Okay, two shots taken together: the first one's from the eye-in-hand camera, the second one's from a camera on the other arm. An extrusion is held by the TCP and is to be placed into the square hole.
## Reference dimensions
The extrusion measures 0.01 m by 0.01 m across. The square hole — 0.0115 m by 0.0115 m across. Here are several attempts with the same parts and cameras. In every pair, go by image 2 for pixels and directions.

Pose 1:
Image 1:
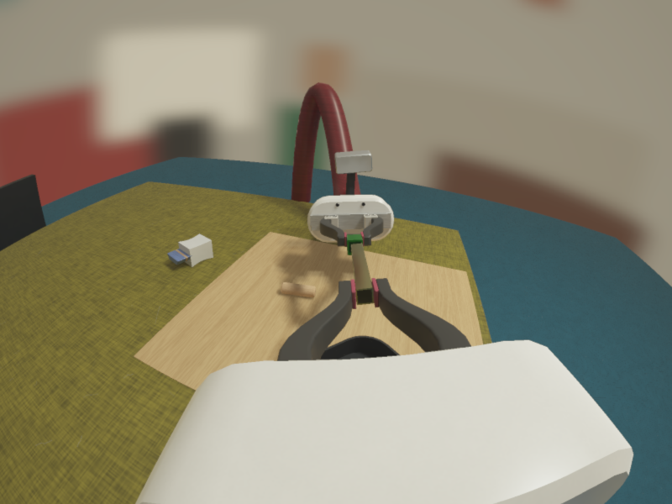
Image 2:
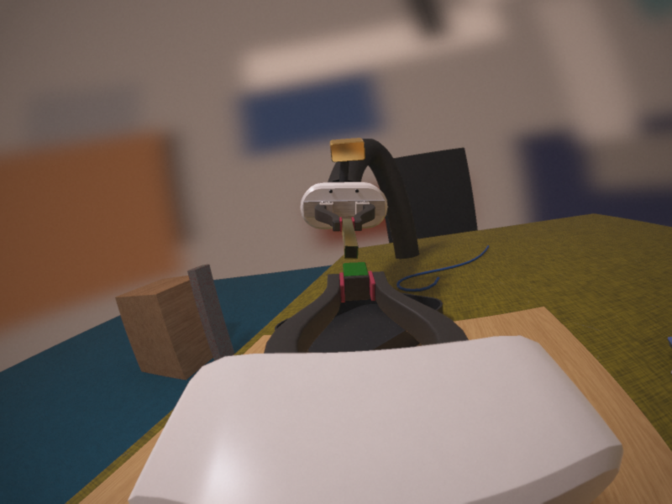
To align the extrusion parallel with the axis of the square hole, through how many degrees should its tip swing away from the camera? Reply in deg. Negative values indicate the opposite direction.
0
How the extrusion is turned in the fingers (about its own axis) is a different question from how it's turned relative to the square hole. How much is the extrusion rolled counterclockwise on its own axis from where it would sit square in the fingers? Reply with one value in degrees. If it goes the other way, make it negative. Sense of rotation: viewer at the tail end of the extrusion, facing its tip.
3
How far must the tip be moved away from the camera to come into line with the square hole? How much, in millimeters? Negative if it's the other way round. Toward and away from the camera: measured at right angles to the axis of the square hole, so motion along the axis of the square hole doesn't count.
6
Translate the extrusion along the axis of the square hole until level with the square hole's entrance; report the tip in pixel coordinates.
[353, 265]
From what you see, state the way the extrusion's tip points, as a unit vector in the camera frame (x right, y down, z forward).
[-0.01, 0.32, -0.95]

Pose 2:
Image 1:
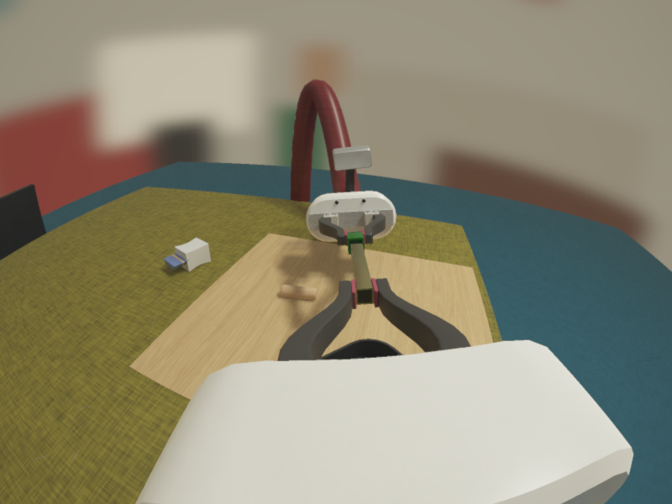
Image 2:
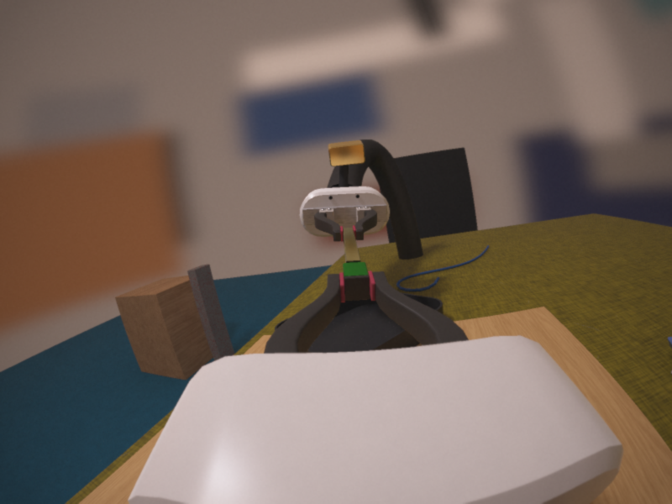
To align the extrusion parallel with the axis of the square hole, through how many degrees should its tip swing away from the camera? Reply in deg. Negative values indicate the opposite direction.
0
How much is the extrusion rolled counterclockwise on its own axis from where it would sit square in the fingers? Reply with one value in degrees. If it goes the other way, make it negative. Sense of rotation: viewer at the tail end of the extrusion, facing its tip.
0
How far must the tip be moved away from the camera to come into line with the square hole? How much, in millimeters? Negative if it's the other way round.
0
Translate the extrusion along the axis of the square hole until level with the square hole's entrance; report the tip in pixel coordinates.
[354, 273]
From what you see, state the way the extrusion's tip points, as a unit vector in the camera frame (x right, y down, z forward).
[-0.01, 0.32, -0.95]
